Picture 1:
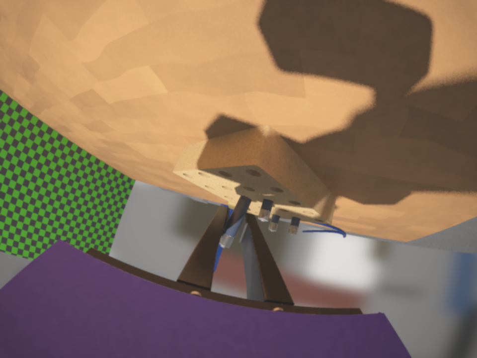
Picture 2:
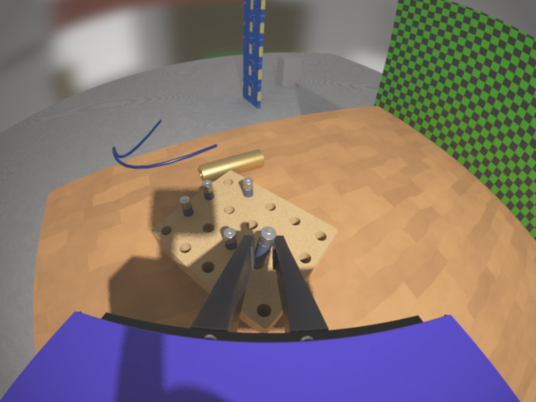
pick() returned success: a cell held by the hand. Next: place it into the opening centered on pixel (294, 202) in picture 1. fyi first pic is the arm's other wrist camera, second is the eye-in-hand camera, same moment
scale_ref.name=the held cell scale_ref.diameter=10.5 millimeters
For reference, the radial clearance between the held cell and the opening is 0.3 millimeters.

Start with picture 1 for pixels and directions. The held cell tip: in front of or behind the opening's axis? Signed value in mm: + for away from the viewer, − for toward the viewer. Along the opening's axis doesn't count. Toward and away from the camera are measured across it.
-9.3
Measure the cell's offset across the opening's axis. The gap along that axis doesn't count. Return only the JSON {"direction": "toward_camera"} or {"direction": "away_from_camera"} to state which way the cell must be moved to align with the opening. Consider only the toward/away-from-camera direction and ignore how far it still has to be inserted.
{"direction": "away_from_camera"}
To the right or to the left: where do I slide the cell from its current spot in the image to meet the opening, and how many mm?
To the right, 41.2 mm
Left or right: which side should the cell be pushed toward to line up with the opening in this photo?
right
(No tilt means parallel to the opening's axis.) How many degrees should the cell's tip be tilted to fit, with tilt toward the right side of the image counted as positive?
-8°
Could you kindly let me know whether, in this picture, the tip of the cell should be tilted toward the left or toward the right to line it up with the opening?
The tip should be tilted toward the left.
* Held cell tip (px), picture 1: (246, 197)
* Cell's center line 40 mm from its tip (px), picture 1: (225, 241)
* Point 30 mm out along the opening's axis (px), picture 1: (286, 235)
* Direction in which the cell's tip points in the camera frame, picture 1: [0.43, -0.85, 0.31]
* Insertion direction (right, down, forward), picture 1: [0.30, -0.91, 0.29]
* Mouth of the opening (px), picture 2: (208, 267)
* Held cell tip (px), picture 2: (258, 263)
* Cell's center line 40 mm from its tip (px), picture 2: (267, 235)
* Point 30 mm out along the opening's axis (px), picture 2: (201, 248)
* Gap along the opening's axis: 9.5 mm
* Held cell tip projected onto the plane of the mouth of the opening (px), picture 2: (257, 268)
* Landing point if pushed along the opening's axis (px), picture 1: (249, 187)
